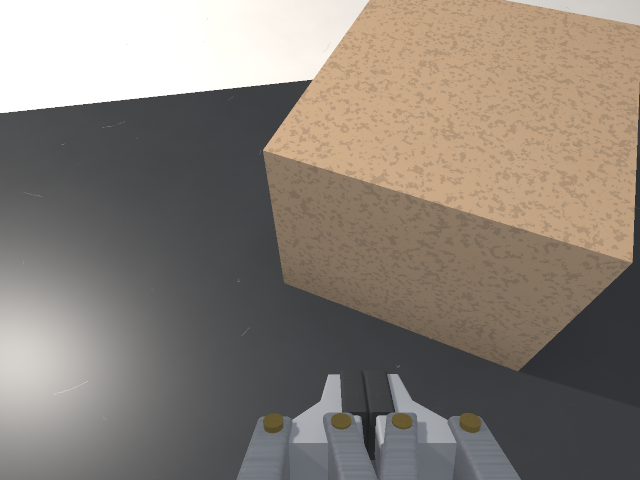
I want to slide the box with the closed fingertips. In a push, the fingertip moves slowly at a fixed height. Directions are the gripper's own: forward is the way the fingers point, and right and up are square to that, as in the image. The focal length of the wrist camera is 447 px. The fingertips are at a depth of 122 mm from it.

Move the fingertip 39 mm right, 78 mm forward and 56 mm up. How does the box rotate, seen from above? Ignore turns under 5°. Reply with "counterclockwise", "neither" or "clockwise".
neither

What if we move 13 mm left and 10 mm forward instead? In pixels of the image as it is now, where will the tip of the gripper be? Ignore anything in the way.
[317, 370]

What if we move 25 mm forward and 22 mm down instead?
[355, 398]

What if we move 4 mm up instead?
[363, 382]

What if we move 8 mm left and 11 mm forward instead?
[333, 369]

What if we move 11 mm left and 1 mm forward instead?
[322, 391]

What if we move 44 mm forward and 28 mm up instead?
[354, 241]

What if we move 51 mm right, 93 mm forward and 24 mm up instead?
[460, 214]

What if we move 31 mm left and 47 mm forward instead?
[268, 311]
